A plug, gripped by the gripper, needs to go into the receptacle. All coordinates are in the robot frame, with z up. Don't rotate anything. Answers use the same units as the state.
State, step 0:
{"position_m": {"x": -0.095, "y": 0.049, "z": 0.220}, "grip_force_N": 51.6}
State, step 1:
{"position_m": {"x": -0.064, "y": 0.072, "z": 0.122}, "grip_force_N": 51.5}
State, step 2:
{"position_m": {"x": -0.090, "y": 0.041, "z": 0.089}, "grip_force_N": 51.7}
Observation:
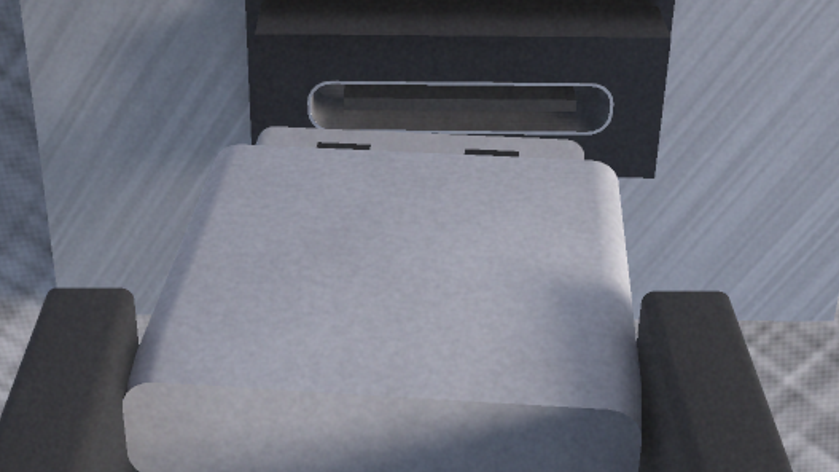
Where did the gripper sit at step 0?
{"x": -0.095, "y": 0.049, "z": 0.220}

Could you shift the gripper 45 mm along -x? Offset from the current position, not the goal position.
{"x": -0.045, "y": 0.000, "z": 0.000}

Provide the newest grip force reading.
51.7 N

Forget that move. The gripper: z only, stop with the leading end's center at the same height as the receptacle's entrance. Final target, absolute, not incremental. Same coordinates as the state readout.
{"x": -0.090, "y": 0.041, "z": 0.071}
